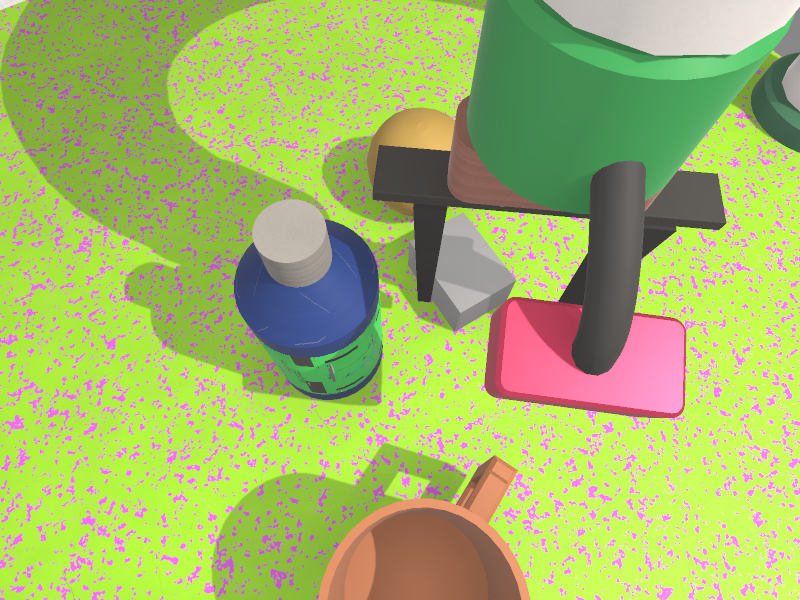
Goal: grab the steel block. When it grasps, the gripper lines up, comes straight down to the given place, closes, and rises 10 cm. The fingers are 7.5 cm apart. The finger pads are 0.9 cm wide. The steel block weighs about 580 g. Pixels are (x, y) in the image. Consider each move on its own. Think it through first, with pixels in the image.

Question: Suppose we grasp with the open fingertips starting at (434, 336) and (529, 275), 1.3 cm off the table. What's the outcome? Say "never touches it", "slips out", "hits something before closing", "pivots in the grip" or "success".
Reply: Way in: clear.
The fingers overlap it by 2.0 cm from their tips.
Width at the pads: 4.0 cm
Once gripped, the pads press on it head-on.
Weight: about 580 g
Center of mass: (459, 272), 2.7 cm horizontally from the middle of where it's gripped
The pads can hold that.
Answer: success

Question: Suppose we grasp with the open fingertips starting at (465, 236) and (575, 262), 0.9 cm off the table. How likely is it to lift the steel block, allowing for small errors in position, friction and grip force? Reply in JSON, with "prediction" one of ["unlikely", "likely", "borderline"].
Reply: Way in: a finger hits the steel block at (461, 213).
Answer: {"prediction": "unlikely"}

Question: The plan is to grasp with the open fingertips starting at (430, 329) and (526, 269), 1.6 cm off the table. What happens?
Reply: Way in: clear.
The fingers overlap it by 1.7 cm from their tips.
Width at the pads: 4.0 cm
Once gripped, the pads press on it head-on.
Weight: about 580 g
Center of mass: (459, 272), 2.2 cm horizontally from the middle of where it's gripped
The pads can hold that.
Answer: It's held firmly, and lifts cleanly.
